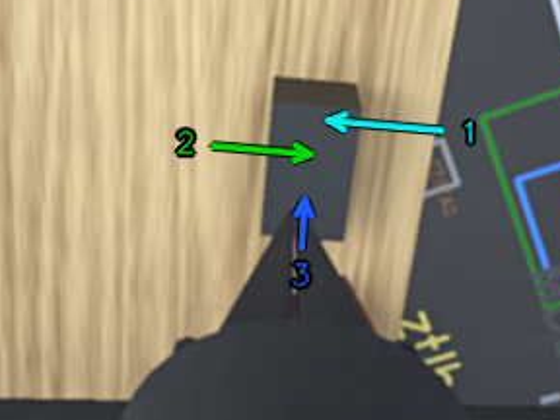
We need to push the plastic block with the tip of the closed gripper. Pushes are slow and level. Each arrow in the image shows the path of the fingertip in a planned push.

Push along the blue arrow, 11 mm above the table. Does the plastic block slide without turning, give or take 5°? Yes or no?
Yes
